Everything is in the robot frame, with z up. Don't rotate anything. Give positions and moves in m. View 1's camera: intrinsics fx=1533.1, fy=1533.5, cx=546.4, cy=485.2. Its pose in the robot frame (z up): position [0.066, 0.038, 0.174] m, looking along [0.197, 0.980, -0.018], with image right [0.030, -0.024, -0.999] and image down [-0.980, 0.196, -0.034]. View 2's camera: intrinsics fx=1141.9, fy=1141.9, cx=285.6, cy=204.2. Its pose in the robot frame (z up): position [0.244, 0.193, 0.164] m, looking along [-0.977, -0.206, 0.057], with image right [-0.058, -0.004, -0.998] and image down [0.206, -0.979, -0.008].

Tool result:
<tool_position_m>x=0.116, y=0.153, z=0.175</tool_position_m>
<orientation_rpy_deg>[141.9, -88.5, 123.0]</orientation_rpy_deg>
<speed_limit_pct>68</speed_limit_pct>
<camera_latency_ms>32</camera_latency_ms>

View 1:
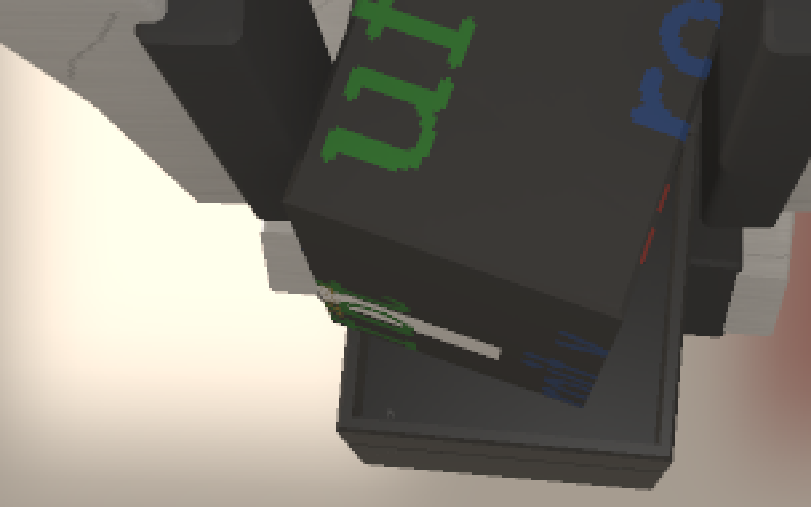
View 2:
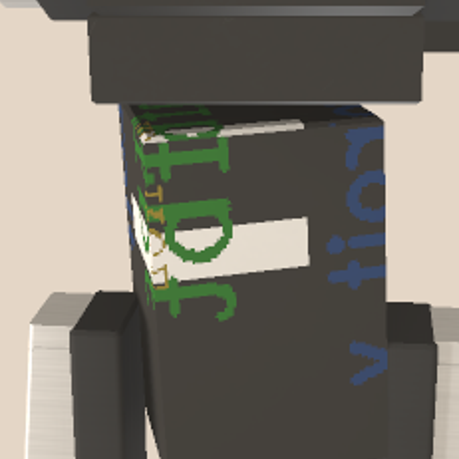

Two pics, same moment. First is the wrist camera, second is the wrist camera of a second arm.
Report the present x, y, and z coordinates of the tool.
x=0.116, y=0.153, z=0.175
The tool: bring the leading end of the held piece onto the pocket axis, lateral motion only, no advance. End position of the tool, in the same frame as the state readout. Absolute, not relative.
x=0.113, y=0.153, z=0.173
